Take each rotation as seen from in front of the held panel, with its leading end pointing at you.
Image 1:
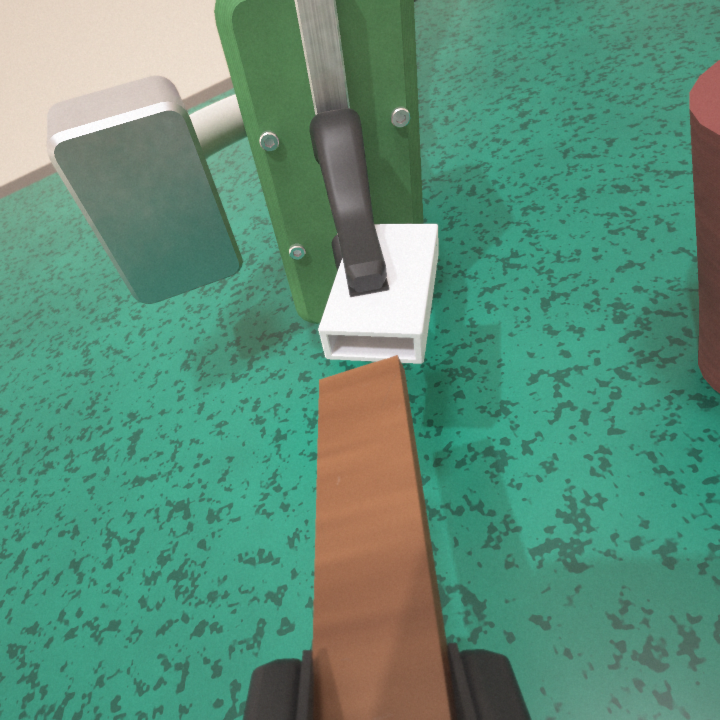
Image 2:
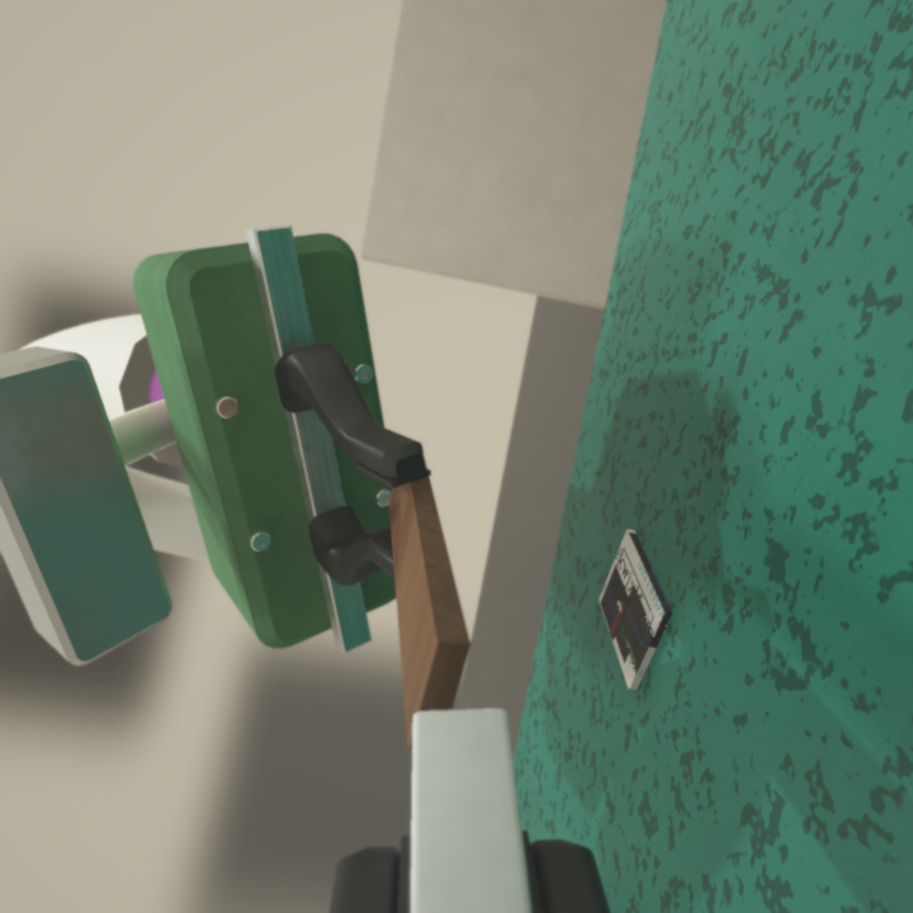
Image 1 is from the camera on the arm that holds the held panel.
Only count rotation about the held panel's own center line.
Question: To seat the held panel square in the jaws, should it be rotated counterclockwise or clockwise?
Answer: Counterclockwise
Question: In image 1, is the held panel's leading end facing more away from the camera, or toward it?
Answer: Away
